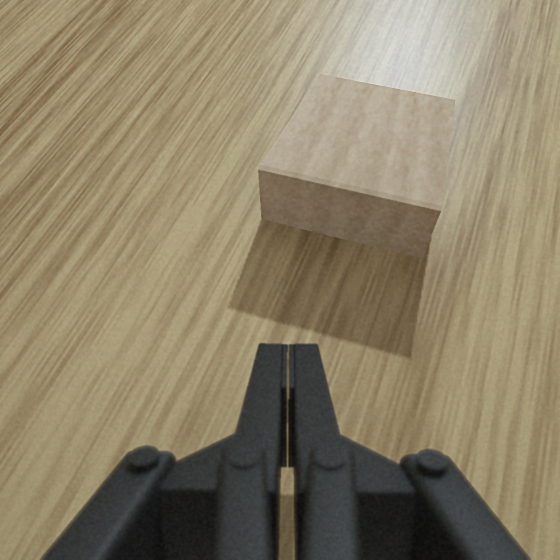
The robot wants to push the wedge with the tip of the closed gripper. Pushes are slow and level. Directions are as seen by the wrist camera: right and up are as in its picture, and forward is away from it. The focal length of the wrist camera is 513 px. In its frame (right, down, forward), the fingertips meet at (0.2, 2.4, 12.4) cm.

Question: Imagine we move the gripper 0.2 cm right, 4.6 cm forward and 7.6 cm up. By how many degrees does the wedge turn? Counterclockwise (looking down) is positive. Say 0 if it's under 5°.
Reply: -35

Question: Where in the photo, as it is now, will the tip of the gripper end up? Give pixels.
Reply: (292, 124)

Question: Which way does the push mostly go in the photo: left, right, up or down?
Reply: up
